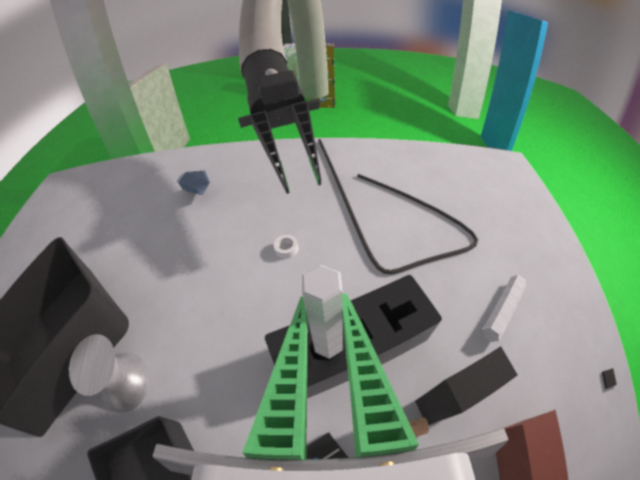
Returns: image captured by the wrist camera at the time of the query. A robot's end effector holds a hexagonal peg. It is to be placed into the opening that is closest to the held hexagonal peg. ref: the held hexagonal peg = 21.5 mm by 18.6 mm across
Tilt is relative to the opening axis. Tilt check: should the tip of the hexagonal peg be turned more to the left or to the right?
left
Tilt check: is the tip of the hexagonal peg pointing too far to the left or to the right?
right
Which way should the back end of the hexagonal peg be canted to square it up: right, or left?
It should be canted right.
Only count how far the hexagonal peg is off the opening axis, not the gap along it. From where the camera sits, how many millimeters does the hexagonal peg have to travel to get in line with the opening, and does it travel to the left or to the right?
4.2 mm, to the left
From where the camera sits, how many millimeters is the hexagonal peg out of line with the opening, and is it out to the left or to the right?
4.2 mm, to the right
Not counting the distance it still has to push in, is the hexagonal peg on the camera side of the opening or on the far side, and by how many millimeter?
On the camera side, 2.1 mm.
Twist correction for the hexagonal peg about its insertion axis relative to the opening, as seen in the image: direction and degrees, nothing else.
counterclockwise 22°
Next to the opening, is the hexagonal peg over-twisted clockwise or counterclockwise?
clockwise
